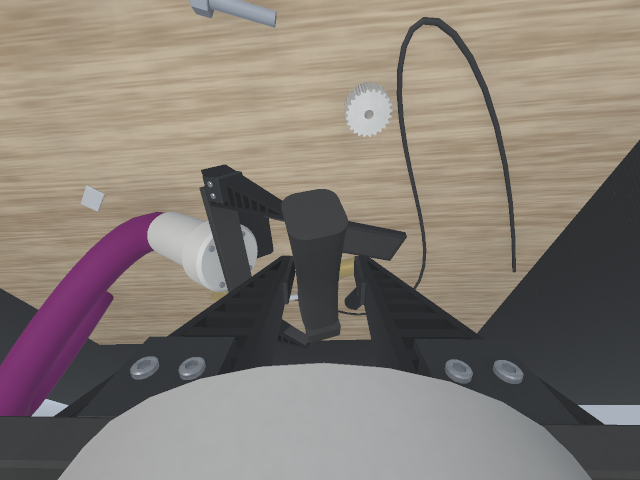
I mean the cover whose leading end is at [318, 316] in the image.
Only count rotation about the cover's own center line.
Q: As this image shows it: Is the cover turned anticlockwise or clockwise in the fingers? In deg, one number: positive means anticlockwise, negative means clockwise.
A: 15.6

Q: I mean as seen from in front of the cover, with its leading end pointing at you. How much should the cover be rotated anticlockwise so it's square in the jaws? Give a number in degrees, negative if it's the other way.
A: 15.6
